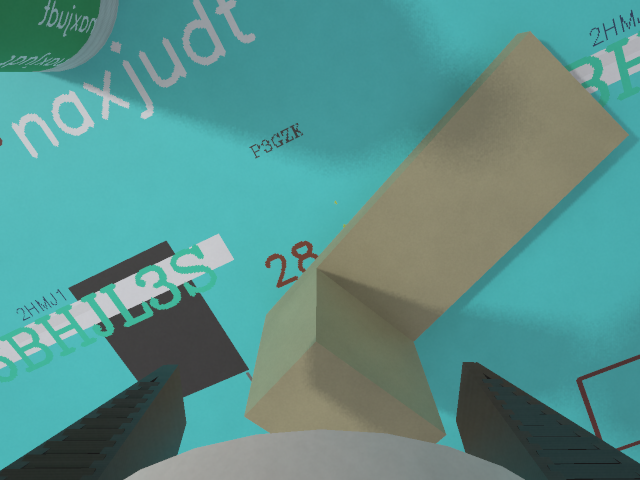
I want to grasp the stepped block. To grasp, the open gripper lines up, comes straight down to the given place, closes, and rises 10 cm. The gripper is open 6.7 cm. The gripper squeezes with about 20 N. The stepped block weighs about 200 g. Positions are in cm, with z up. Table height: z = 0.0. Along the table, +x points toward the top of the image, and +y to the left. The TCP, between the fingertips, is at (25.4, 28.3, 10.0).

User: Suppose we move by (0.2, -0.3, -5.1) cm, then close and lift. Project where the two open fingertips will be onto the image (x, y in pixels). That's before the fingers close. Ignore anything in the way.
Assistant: (232, 294) and (427, 292)

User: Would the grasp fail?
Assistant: Yes
